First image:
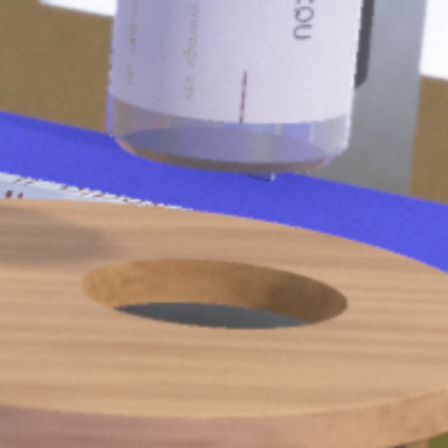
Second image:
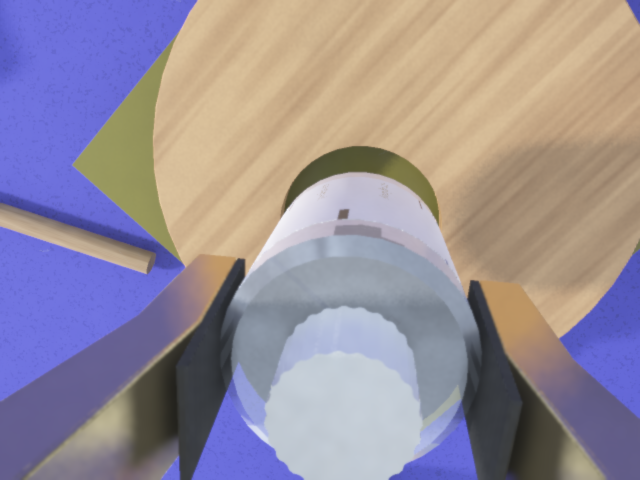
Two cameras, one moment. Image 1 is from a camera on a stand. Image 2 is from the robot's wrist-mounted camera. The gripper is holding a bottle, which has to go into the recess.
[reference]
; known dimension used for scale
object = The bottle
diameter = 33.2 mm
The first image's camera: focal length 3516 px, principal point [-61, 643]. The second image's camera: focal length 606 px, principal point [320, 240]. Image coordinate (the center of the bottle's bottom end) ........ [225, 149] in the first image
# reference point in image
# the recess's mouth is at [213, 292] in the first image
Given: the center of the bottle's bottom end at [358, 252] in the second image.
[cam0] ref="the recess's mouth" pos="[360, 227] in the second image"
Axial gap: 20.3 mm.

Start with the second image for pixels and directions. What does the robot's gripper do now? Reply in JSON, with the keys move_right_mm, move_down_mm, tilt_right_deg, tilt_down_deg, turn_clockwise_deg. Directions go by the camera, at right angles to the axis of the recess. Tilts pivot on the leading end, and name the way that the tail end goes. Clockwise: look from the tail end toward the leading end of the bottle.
{"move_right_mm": -0.1, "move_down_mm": 0.0, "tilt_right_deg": 0, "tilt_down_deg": 0, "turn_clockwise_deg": 0}
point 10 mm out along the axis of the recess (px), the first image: [219, 223]
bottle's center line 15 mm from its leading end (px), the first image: [234, 41]
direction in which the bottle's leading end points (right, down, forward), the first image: [-0.06, 0.94, 0.35]
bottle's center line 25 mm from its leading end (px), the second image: [353, 298]
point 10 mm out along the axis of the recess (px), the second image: [358, 238]
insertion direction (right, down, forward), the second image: [0.09, -0.27, 0.96]
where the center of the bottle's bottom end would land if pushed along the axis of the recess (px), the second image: [360, 227]
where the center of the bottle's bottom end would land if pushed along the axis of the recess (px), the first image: [212, 292]
